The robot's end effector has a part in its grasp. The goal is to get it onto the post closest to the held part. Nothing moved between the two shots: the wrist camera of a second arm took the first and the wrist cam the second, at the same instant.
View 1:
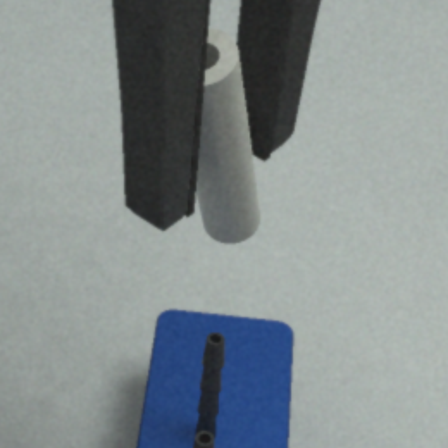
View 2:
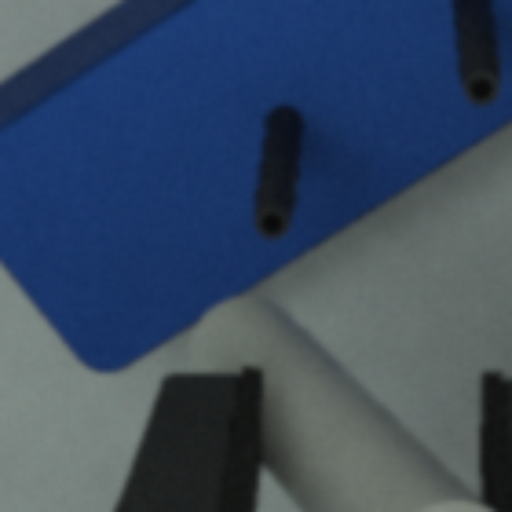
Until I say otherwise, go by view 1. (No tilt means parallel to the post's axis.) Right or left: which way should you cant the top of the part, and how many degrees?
Right, 8.0 degrees
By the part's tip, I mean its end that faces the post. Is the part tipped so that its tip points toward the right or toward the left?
Its tip points toward the right.
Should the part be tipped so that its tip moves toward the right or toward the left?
Its tip should move toward the left.
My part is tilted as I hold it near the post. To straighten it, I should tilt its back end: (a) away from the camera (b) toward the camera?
a
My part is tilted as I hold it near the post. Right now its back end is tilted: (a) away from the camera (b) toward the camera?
b
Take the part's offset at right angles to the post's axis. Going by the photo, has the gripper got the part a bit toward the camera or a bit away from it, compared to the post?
A bit away from the camera, 0.9 mm.
